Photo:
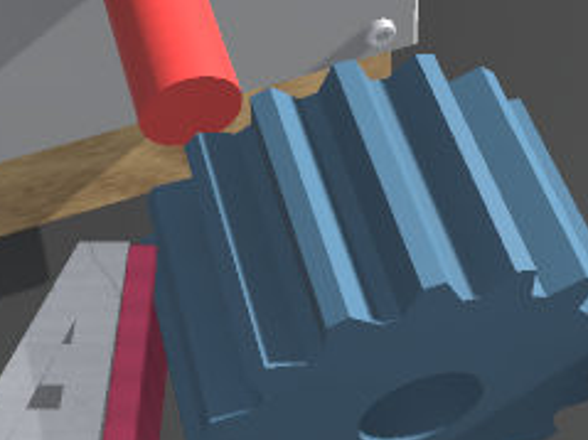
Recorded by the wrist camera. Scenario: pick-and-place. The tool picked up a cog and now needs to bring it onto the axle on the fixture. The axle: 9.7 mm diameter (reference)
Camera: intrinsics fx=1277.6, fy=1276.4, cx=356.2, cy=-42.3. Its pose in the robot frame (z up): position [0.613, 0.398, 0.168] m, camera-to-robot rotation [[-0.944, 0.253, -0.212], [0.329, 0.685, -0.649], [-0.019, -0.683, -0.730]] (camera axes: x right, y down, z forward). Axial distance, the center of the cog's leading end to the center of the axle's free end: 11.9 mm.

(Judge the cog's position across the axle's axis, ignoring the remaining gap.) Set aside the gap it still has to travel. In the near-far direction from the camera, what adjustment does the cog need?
Move it nearer the camera.
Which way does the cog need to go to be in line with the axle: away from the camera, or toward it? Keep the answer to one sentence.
It needs to go toward the camera.
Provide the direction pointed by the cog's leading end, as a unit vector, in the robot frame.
[-0.03, -1.00, -0.03]
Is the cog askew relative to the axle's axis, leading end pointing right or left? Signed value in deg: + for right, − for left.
1
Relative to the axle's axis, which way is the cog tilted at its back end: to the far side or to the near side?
near side
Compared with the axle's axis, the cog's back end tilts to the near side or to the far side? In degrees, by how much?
near side, 2°
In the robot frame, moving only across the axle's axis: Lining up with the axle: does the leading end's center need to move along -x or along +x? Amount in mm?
+x, 10 mm
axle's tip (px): (191, 111)
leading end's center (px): (341, 194)
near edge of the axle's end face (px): (178, 81)
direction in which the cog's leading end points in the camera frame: [-0.30, -0.67, 0.68]
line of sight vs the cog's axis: 57°
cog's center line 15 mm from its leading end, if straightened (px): (401, 345)
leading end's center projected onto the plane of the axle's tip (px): (300, 91)
